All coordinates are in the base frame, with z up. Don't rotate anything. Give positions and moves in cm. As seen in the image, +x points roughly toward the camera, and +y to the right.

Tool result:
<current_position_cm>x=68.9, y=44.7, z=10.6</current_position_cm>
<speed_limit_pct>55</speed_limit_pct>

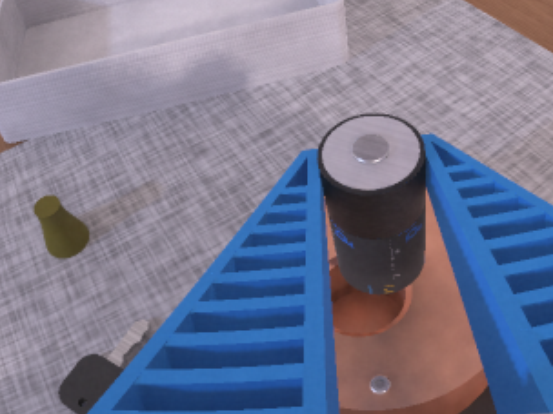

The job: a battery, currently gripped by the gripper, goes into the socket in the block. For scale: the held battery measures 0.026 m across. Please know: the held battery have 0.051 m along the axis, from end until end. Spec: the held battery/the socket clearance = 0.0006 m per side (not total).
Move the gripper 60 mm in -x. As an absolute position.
x=62.9, y=44.7, z=10.6
